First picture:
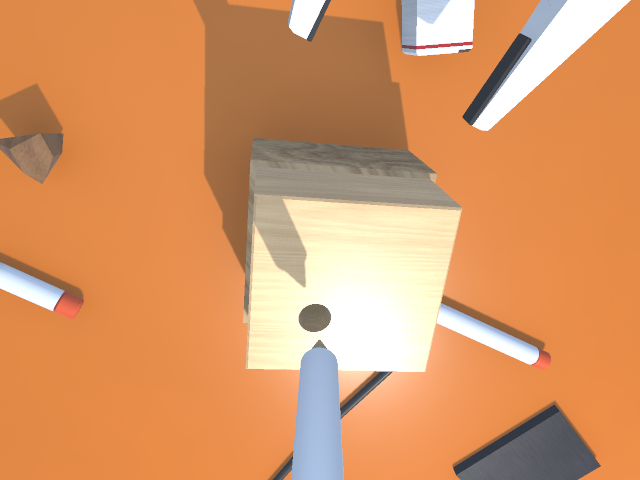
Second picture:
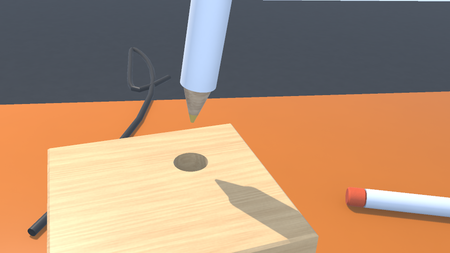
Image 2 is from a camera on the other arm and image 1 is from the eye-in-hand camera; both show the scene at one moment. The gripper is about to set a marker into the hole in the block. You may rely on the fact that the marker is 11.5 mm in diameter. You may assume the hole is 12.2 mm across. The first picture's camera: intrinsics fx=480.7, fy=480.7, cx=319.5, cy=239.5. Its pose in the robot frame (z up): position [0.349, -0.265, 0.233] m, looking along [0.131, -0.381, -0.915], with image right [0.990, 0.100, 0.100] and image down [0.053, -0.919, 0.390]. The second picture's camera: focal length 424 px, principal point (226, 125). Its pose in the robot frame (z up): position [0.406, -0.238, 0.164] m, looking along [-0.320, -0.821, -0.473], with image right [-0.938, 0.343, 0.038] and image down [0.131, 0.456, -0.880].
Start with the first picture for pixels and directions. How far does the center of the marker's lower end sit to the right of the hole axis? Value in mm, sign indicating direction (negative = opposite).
0.3

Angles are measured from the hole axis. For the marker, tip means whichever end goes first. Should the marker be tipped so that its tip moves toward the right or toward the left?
Its tip should move toward the left.

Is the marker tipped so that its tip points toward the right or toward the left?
Its tip points toward the right.

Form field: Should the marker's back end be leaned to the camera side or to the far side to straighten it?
The back end should be leaned 6° to the far side.

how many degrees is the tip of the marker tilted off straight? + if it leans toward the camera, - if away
-6°

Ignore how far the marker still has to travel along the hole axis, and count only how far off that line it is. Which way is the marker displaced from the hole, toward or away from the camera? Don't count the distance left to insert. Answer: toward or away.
toward

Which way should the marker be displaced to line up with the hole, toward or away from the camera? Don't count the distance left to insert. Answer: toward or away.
away
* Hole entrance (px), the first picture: (314, 318)
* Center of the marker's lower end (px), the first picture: (319, 341)
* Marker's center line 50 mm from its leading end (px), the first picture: (317, 446)
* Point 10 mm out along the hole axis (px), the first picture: (317, 333)
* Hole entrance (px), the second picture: (190, 161)
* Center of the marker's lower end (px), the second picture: (192, 121)
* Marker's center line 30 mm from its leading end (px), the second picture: (205, 35)
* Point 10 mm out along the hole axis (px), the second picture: (190, 137)
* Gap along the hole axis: 16.7 mm
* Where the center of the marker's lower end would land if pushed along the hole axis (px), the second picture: (192, 163)
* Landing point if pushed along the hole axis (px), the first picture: (315, 314)

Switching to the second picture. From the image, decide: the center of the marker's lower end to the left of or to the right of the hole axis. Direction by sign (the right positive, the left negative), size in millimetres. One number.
0.5
